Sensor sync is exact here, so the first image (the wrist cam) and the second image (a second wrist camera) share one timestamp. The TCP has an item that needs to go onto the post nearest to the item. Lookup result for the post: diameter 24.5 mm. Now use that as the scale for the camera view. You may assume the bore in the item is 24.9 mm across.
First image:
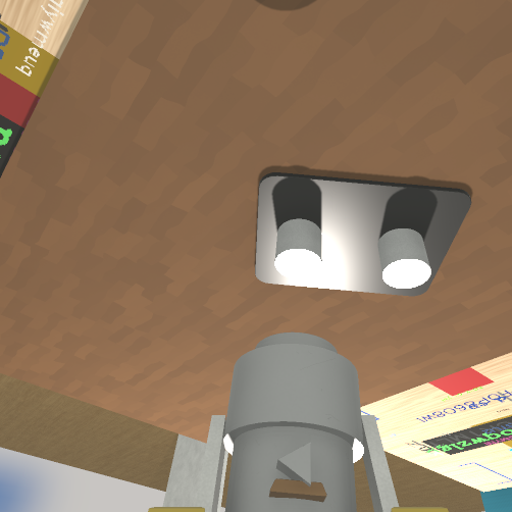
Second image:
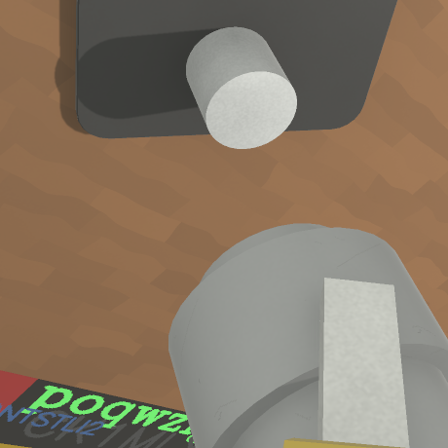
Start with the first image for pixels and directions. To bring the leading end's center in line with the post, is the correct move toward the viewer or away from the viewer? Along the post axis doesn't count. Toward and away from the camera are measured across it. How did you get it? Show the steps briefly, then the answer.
The first image: leading end at [295, 354], post at [298, 264]
The second image: leading end at [276, 281], post at [252, 111]
Let g be the gap along the axis, d the offset away from the first image's camera, and s the offset to the right in the first image
s ≈ 0.2 mm
In the first image it looks 35.3 mm out along the axis: 0.77 g + 0.64 d = 35.3
In the second image it looks -11.0 mm across the axis (right is positive): 0.89 d + 0.45 s = -11.0
Solving: g = 56.2 mm, d = -12.5 mm
Answer: Away
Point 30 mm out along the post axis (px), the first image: [296, 314]
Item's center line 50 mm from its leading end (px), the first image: [290, 504]
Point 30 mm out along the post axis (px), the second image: [290, 188]
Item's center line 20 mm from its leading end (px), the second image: [311, 362]
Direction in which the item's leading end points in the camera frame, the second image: [-0.37, -0.67, 0.64]
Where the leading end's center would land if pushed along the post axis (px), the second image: [205, 115]
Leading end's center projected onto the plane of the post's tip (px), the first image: [299, 248]
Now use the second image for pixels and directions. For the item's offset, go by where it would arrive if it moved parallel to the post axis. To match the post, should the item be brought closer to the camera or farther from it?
Farther
